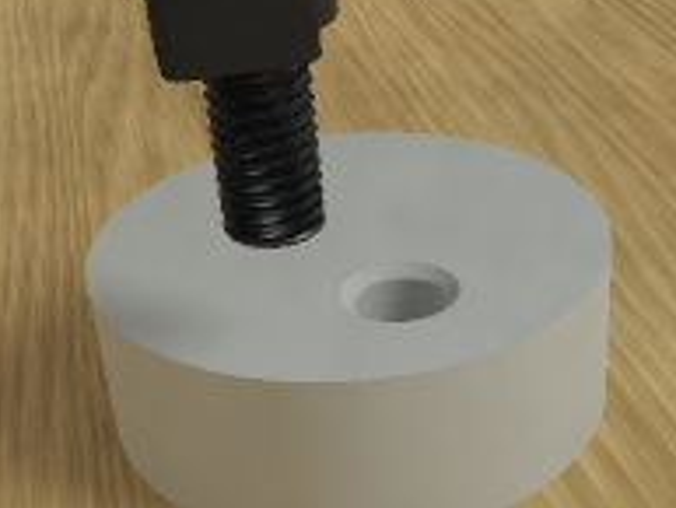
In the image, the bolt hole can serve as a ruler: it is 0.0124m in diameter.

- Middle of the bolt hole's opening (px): (399,290)
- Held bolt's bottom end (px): (275,226)
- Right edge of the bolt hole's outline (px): (447,286)
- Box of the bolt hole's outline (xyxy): [352, 267, 447, 315]
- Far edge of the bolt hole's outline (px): (396,267)
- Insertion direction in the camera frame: [0.03, 0.82, 0.57]
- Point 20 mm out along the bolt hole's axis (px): (390,146)
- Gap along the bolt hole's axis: 16 mm
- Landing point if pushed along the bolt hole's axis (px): (290,347)
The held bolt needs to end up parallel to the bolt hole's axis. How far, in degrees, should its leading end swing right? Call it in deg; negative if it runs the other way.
0
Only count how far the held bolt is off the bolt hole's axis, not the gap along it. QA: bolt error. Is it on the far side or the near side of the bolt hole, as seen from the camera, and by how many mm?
Near side, 12 mm
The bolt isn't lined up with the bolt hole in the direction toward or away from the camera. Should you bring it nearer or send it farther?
Farther
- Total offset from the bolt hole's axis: 18 mm
